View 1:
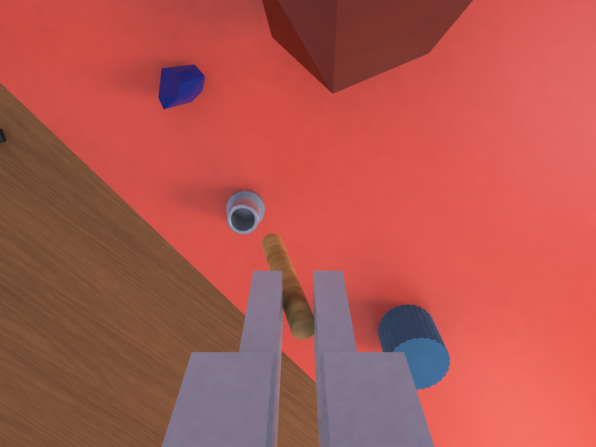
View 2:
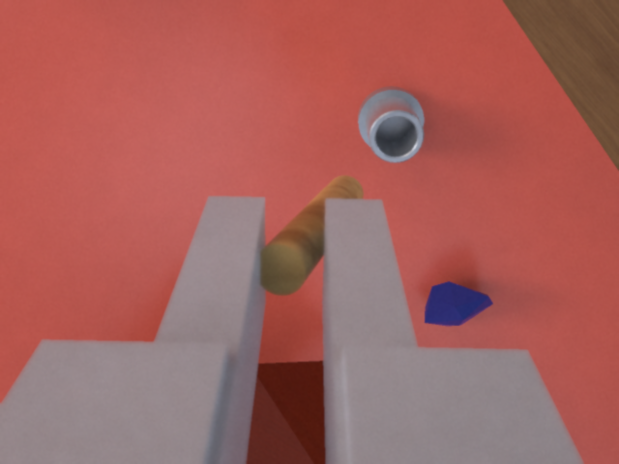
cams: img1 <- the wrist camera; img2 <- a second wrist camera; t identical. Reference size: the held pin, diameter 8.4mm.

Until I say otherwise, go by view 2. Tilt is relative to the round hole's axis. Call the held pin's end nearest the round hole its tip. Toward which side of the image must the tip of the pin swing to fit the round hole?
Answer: Left

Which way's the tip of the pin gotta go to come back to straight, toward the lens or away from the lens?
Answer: Toward

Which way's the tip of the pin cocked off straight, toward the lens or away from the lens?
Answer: Away

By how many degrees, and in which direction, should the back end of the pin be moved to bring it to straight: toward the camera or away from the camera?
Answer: 12°, away from the camera

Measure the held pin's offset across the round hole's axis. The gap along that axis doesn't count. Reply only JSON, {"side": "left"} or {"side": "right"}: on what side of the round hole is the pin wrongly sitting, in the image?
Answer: {"side": "left"}

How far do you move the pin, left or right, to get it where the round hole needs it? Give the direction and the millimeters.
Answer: 15 mm right

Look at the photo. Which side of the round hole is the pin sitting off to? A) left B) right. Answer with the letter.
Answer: A
